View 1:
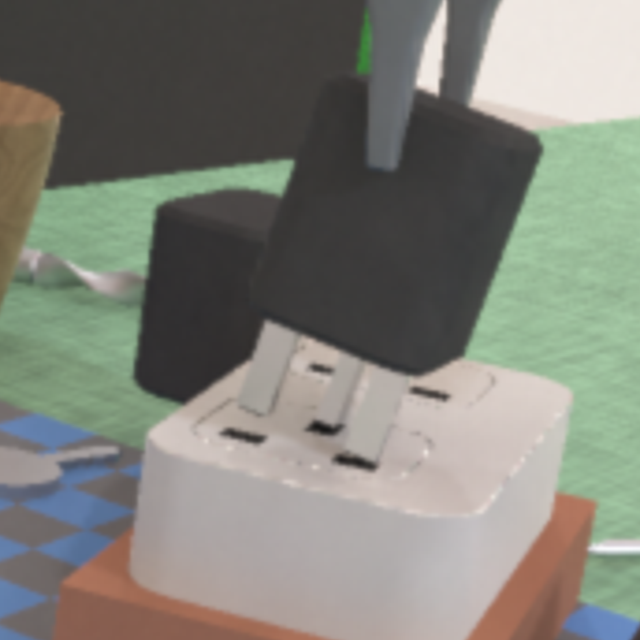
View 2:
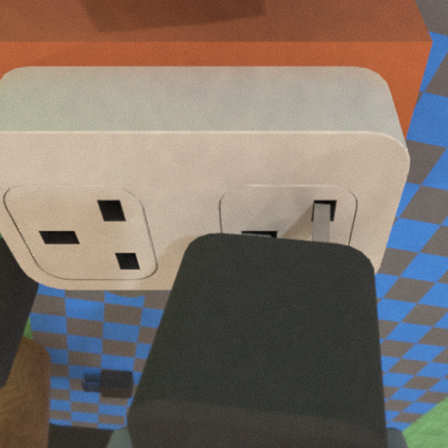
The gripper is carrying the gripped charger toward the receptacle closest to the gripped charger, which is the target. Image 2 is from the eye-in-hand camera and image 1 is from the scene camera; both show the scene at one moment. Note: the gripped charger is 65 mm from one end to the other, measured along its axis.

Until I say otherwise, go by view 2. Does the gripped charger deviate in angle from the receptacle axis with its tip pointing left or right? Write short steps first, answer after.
Tip at (283, 241)
50 mm back along its center line: (262, 403)
If it were straight, that would be at (291, 424)
The difference has a component of 27.2 px left
At about 4.84 px/mm, that's 27.2 / 4.84 = 5.6 mm
Its back end leans asin(5.6 / 50) = 6° that way, so its tip points right
Answer: right
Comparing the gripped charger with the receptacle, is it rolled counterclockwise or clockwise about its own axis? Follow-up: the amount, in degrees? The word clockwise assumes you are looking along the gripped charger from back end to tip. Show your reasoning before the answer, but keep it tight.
Across its tip, its midline runs from (242, 237) to (325, 244)
Matched to the receptacle, that would run from (242, 237) to (325, 244)
So it's rolled about 0°
Answer: 0°
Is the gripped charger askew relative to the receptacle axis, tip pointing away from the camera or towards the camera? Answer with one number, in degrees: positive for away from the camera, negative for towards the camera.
10
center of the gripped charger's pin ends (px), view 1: (319, 427)
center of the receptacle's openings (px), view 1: (313, 436)
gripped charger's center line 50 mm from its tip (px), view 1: (412, 179)
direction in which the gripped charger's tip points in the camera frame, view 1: [-0.33, 0.92, 0.19]
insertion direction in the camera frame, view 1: [-0.14, 0.96, 0.26]
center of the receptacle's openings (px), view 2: (286, 237)
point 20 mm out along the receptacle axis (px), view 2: (288, 298)
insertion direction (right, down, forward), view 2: [0.00, -0.75, 0.66]
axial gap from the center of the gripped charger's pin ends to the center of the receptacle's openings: 1.8 mm
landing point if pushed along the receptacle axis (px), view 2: (283, 236)
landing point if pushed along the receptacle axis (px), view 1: (318, 436)
